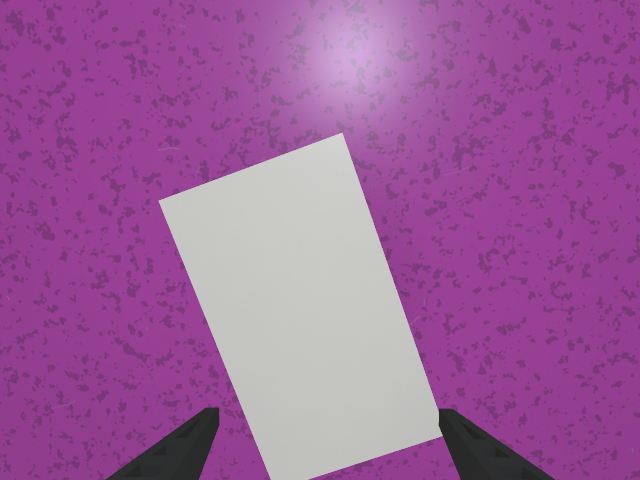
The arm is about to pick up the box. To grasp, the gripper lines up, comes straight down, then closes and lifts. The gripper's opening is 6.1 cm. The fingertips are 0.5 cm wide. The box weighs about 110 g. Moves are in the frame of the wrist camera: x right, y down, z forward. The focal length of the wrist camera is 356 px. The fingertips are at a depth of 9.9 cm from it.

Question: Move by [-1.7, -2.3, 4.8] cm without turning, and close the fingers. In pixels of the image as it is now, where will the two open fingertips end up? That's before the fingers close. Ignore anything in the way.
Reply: [210, 302] and [358, 302]

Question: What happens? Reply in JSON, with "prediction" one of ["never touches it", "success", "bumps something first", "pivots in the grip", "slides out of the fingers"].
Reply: {"prediction": "bumps something first"}
